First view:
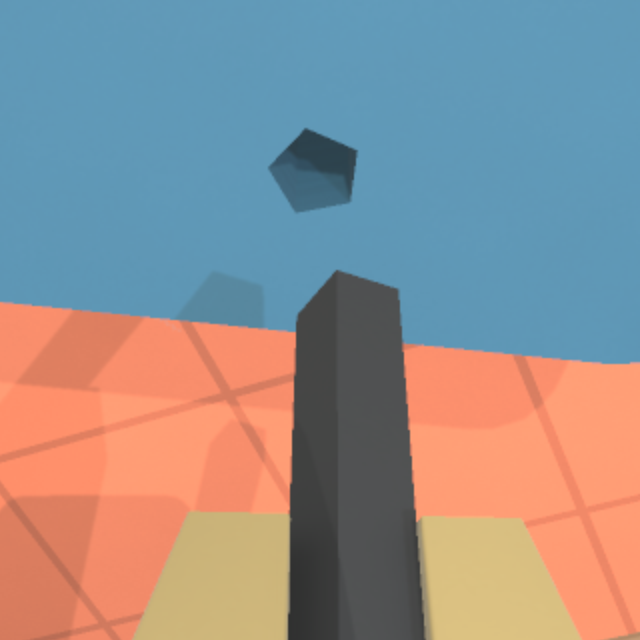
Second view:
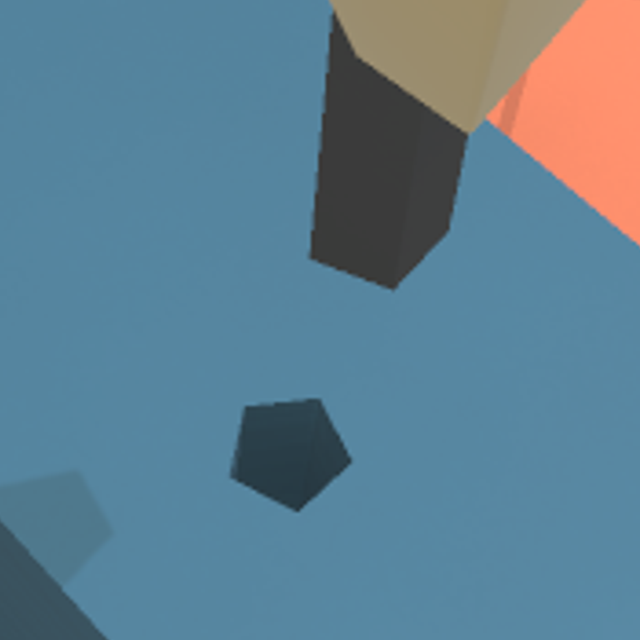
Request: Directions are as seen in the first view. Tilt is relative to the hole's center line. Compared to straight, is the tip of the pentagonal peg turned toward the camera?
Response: Yes

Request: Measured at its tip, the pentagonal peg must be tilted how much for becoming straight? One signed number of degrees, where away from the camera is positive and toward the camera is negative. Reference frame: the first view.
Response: +2°

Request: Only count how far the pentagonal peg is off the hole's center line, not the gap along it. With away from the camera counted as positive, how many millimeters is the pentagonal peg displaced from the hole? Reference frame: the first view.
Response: -0.6 mm

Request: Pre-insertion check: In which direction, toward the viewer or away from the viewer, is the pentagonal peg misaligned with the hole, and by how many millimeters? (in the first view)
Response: Toward the viewer, 0.6 mm

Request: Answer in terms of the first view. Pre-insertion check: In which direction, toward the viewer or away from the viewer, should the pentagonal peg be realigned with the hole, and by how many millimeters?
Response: Away from the viewer, 0.6 mm

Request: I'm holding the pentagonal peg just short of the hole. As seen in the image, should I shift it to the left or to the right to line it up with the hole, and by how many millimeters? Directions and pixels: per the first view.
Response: To the left, 3.5 mm

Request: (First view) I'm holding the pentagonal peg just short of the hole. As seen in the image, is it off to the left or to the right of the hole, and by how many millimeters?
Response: To the right, 3.5 mm

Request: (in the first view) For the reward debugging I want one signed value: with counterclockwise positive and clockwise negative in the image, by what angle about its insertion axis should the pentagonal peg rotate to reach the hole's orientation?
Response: -5°

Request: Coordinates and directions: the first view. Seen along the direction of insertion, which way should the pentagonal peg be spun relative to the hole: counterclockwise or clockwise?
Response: It should be spun clockwise.

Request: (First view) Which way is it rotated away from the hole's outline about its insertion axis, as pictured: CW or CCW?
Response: CCW
